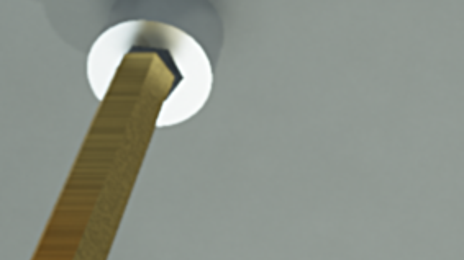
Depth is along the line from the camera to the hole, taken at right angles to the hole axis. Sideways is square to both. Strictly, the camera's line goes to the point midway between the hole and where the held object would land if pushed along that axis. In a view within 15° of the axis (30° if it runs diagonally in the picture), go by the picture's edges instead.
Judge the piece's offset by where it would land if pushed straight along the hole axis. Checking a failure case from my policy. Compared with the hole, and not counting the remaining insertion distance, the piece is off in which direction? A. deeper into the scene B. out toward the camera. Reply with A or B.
B
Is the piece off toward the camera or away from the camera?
toward the camera
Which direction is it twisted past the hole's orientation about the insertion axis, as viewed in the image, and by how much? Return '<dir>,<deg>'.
counterclockwise,7.4
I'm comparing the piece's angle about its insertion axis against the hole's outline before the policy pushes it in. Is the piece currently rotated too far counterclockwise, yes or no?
Yes.
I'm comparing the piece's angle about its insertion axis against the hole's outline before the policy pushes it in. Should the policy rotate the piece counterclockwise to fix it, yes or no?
No.
